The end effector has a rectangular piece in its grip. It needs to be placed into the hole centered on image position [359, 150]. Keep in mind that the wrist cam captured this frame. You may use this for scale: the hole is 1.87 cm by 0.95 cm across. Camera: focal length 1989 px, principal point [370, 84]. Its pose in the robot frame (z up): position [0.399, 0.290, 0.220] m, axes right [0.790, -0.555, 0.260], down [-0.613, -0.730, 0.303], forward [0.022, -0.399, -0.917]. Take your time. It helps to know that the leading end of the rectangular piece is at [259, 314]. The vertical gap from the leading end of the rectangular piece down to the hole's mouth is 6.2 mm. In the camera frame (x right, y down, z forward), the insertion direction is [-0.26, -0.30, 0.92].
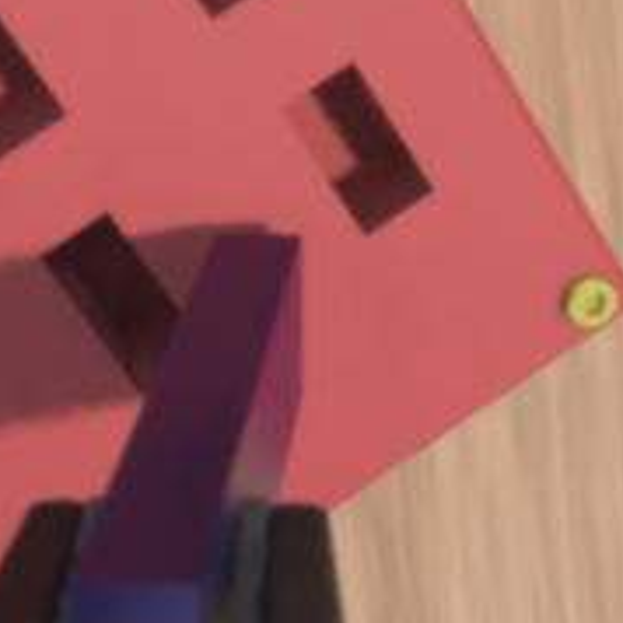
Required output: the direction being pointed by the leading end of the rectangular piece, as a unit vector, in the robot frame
[0.22, -0.24, -0.95]
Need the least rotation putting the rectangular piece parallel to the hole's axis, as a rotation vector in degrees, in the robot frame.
[14, 13, 0]
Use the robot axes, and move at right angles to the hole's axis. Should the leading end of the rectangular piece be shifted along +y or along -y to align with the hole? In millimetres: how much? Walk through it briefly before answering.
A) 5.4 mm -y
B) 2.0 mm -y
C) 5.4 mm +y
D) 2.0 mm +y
Move right ≈ 12.8 mm, along [0.82, -0.57, 0.00]
Move toward the bottom of the picture ≈ -15.5 mm, along [-0.57, -0.82, 0.00]
y: 12.8 × -0.57 + -15.5 × -0.82 = 5.4 mm
Answer: C
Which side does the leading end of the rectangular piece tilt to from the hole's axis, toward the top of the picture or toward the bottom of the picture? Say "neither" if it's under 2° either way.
Down
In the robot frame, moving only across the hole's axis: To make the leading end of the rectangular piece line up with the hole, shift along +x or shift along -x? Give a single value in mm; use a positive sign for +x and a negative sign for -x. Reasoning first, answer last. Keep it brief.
Move right ≈ 12.8 mm, along [0.82, -0.57, 0.00]
Move toward the bottom of the picture ≈ -15.5 mm, along [-0.57, -0.82, 0.00]
x: 12.8 × 0.82 + -15.5 × -0.57 = 19.3 mm
Answer: 19.3
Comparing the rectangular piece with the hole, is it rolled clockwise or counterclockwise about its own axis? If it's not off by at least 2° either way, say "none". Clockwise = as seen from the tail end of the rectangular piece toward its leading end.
Clockwise
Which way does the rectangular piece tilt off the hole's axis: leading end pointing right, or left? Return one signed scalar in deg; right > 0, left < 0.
18
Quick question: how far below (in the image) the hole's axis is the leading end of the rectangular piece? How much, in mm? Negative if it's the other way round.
15.5
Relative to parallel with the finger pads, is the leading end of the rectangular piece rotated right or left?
Right
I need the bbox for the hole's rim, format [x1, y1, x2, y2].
[280, 60, 435, 237]
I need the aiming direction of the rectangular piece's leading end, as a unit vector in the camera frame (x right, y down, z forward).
[0.06, -0.24, 0.97]
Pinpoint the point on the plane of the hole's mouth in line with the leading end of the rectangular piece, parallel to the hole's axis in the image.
[248, 291]
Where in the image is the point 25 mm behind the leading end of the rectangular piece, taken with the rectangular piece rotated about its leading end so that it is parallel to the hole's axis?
[313, 420]
